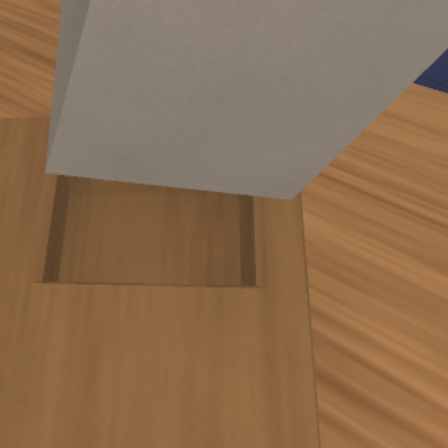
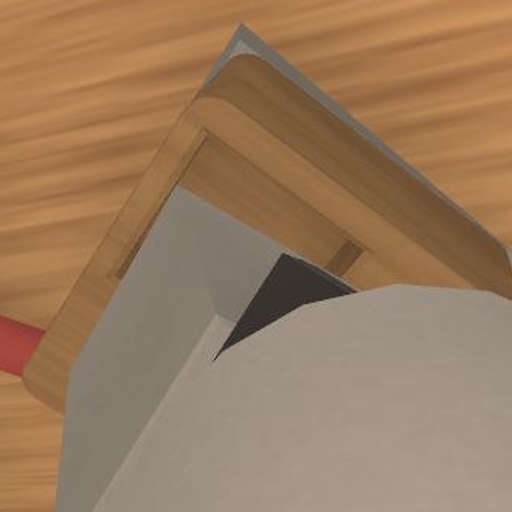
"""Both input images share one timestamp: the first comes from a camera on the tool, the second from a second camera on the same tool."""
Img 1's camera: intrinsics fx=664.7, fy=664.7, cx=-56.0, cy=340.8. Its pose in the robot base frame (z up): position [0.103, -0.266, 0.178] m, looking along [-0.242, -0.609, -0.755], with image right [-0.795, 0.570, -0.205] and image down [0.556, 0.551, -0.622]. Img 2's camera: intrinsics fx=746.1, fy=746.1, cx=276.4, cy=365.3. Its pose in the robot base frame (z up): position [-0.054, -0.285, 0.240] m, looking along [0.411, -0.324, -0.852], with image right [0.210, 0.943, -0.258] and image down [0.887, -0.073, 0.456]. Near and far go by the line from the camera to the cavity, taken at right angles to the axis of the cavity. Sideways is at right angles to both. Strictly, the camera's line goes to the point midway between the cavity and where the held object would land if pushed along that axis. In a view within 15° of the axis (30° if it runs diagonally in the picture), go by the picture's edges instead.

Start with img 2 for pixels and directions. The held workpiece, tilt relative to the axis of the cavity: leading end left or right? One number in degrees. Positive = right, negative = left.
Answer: -15
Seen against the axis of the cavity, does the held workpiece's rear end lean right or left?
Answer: right
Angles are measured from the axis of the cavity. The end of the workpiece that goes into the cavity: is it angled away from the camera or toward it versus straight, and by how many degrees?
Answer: Away from the camera, 13°
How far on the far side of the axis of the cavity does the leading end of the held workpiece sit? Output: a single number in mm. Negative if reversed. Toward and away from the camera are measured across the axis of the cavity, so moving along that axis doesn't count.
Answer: -3.2
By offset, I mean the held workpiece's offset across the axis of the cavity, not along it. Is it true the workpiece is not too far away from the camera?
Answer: Yes
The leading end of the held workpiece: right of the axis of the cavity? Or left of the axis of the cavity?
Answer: right
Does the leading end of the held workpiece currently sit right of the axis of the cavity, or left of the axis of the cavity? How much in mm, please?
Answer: right, 2.0 mm
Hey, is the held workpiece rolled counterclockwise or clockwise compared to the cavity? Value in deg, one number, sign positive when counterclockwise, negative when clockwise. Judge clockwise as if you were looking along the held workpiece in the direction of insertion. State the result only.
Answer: +2
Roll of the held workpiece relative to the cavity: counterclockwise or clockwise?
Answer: counterclockwise
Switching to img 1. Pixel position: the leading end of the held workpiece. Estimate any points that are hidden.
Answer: [170, 84]
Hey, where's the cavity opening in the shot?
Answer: [149, 198]
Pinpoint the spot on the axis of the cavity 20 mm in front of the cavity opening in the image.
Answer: [151, 139]
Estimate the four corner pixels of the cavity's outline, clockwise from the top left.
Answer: [62, 133], [252, 124], [257, 280], [41, 276]
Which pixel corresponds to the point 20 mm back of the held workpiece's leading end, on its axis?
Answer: [207, 10]
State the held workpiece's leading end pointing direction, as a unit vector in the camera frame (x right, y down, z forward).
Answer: [0.01, 0.27, 0.96]
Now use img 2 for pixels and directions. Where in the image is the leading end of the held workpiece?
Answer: [217, 329]
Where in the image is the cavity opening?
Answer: [233, 267]
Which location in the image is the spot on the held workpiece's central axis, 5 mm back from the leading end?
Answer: [220, 339]
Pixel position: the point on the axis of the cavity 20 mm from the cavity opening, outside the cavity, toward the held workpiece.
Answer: [218, 303]
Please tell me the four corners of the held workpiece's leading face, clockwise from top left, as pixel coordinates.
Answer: [177, 187], [357, 290], [250, 447], [72, 369]
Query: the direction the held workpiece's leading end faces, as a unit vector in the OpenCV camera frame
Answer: [-0.19, -0.46, 0.87]
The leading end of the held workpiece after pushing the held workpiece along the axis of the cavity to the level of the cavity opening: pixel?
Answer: [245, 260]
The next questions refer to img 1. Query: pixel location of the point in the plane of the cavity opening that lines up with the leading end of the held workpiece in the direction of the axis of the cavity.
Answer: [163, 202]
